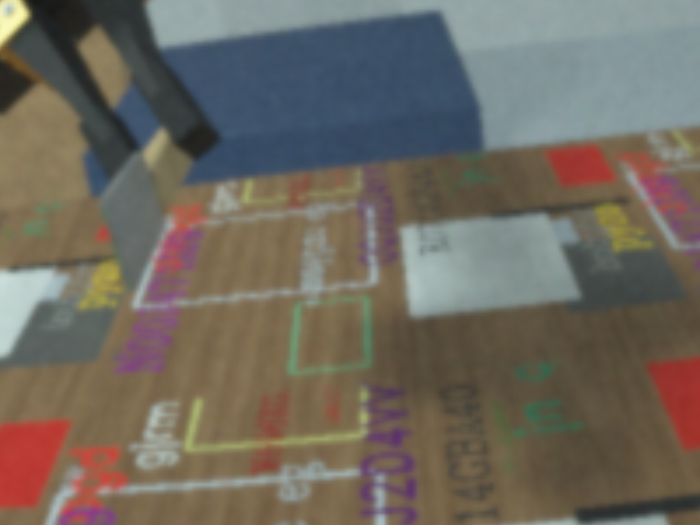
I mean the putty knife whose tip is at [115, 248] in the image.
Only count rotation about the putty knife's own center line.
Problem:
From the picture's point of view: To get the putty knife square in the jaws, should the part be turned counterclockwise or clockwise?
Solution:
Counterclockwise
